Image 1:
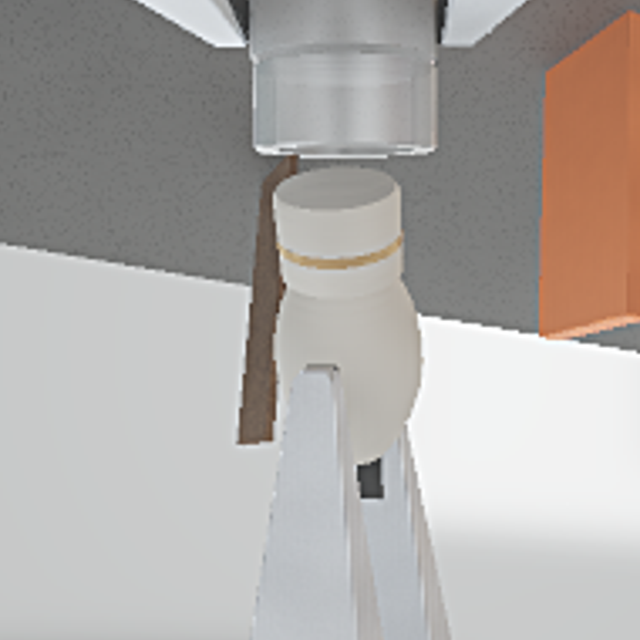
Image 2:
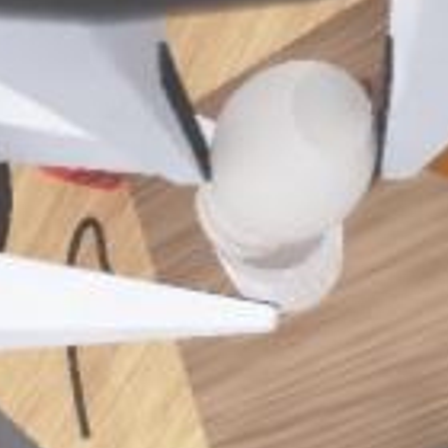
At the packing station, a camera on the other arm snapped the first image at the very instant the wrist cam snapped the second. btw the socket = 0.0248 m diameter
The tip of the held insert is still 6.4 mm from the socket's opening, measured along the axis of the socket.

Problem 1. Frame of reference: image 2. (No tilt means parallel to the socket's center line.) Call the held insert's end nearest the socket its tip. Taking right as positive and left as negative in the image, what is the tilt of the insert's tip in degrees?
-20°

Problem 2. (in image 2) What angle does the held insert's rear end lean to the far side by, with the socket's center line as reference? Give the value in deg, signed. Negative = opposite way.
-9

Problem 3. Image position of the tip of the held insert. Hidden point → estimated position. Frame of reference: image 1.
(336, 187)

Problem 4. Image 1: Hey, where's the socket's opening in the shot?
(345, 151)

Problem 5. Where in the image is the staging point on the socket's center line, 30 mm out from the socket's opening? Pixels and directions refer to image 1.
(348, 319)

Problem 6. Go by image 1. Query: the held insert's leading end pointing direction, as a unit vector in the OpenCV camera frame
[-0.04, -0.85, -0.53]

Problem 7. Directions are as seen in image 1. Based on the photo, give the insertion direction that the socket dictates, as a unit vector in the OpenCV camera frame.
[-0.01, -0.98, -0.18]

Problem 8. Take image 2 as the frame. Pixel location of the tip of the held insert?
(244, 209)

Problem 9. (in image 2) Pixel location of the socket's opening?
(274, 217)

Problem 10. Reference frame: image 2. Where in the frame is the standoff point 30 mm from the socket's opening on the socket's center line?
(260, 167)

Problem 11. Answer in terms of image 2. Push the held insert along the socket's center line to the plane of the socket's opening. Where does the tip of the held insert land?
(247, 219)

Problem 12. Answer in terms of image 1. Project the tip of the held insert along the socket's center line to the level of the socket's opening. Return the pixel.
(335, 148)

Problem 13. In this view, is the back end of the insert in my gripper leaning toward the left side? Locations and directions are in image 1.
No

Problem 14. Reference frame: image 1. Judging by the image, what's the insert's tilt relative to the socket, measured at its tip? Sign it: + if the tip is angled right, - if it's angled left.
-3°
